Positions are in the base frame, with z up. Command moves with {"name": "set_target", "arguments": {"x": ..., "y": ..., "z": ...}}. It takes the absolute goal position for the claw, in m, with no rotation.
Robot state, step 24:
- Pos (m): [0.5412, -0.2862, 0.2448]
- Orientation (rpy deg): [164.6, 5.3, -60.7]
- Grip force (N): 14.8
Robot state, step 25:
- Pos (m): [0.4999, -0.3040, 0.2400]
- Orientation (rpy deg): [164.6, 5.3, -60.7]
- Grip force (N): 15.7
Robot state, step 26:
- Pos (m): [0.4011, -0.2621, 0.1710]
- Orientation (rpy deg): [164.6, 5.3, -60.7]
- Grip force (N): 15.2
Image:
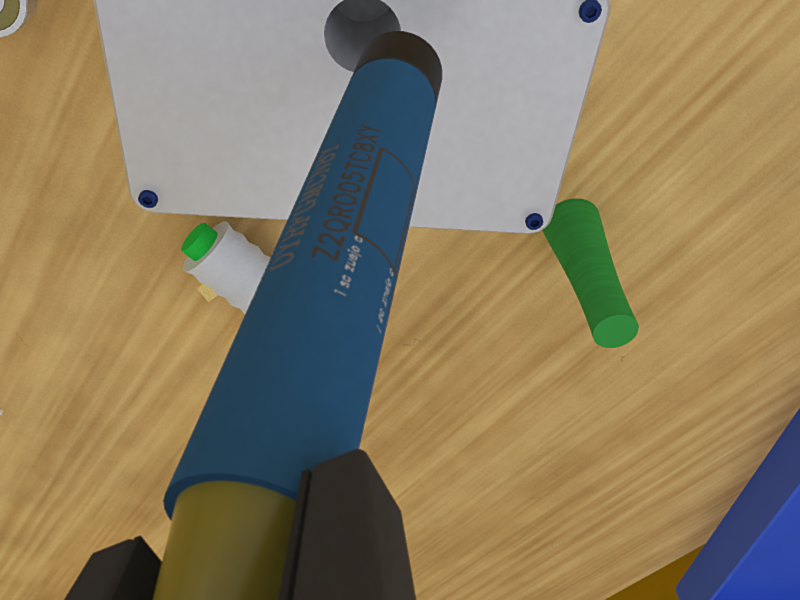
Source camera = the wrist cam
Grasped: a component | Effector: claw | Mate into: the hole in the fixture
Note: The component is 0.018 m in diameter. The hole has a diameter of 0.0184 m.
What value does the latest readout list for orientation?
[164.6, 5.3, -60.7]
